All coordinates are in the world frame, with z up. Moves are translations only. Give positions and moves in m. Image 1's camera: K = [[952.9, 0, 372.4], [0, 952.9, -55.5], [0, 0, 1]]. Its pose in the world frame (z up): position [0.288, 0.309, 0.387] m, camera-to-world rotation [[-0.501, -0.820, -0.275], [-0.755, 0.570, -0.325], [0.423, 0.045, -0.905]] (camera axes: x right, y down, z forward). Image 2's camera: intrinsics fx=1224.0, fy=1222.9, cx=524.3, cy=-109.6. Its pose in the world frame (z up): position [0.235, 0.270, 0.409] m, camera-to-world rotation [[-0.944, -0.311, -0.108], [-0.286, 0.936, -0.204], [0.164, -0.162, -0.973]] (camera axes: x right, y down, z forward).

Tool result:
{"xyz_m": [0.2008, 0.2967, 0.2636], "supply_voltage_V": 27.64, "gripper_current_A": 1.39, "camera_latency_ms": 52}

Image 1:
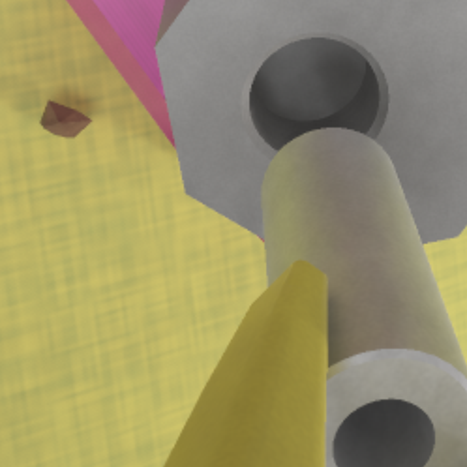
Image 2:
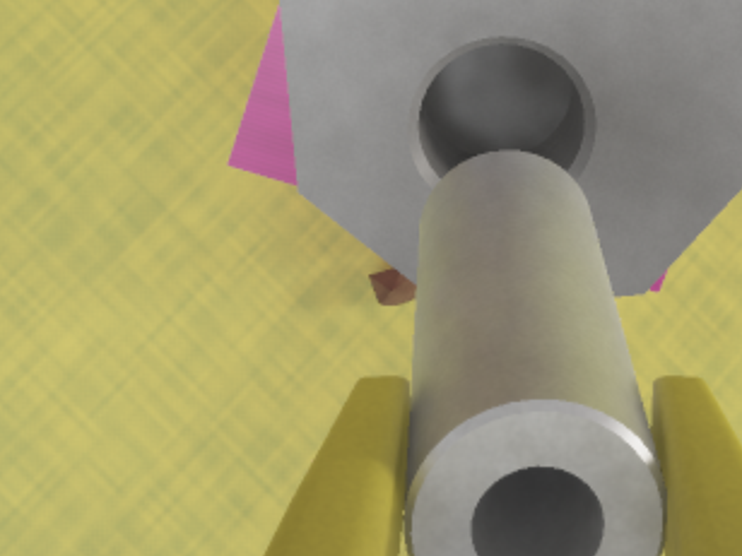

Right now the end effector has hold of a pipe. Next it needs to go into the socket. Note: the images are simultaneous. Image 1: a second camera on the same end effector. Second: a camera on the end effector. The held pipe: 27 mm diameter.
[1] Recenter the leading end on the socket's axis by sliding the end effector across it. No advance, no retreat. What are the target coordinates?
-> [0.1998, 0.2958, 0.2639]

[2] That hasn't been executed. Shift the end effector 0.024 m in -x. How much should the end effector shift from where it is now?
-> [-0.0240, 0.0000, 0.0000]
